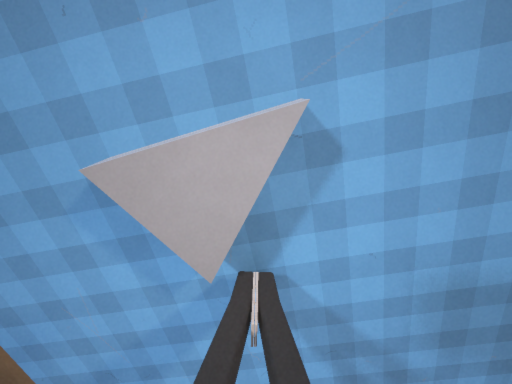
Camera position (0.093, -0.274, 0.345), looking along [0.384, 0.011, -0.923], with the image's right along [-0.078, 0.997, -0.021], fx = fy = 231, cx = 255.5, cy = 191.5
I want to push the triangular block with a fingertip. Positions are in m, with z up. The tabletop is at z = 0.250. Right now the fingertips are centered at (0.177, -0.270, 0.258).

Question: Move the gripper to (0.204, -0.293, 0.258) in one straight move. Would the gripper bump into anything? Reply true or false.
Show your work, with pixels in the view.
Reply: Path of the gripper's tip: (255, 281) to (207, 318)
Height above the table: 0.008 m to 0.008 m
Nothing is in the way.
Answer: false
